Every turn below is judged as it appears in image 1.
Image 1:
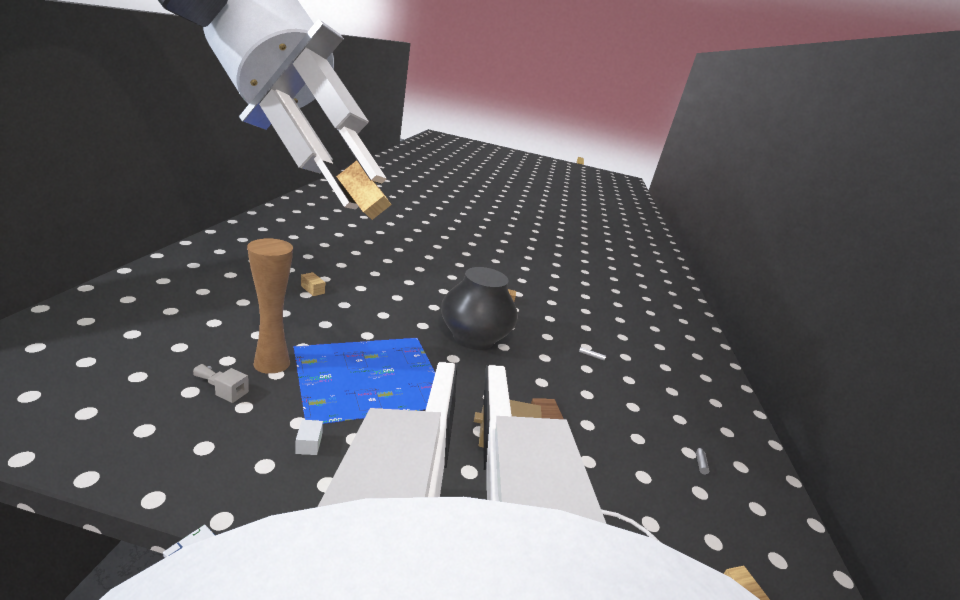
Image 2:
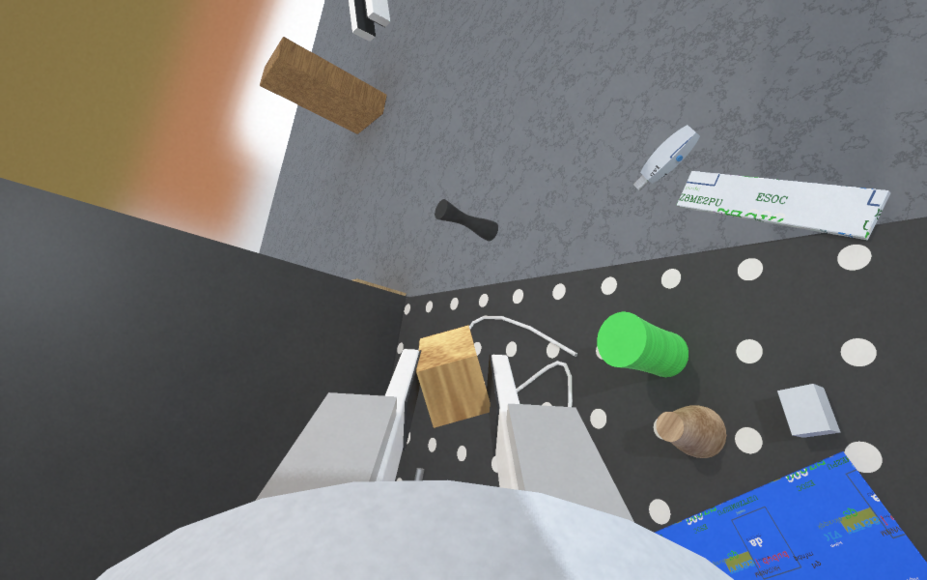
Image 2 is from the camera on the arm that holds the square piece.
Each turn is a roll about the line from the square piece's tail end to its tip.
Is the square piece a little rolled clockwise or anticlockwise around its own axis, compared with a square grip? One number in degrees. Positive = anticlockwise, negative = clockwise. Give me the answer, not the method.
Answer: -19
